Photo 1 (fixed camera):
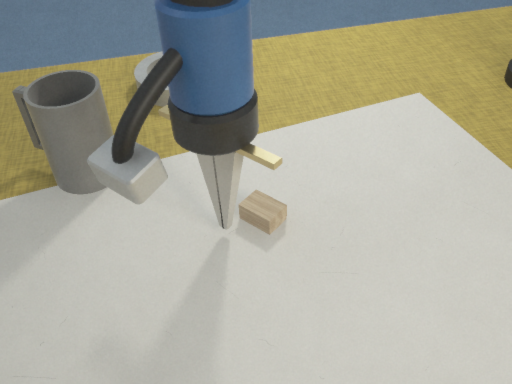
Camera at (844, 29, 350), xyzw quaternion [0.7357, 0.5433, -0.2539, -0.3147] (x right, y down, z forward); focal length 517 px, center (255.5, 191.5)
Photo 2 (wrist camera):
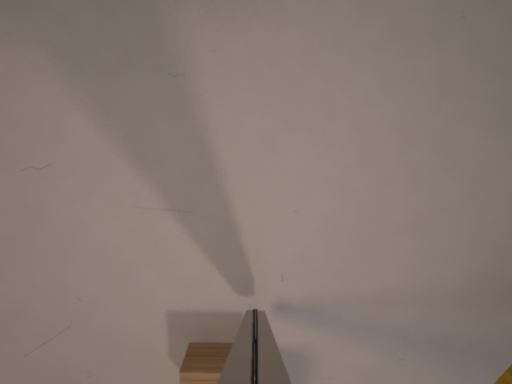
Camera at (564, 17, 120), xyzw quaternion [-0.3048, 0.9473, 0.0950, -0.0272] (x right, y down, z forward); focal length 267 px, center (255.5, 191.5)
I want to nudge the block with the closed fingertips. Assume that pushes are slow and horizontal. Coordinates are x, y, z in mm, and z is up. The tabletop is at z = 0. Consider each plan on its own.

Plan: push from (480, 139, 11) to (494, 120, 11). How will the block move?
It slides, and turns counterclockwise by about 20° (seen from above).

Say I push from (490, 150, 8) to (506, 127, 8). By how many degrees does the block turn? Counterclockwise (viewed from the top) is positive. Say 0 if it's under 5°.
0

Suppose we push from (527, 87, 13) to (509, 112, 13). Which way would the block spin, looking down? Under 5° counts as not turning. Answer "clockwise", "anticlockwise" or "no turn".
clockwise

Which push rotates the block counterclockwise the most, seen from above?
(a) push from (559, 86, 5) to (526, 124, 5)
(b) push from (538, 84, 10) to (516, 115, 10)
(a)

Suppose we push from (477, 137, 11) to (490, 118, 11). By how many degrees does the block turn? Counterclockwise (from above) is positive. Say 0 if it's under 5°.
17

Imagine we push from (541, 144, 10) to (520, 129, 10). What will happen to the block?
It slides along with almost no turn.

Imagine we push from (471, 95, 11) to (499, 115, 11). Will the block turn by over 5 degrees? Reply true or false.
false

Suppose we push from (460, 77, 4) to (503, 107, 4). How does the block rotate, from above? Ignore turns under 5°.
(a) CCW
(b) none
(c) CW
a
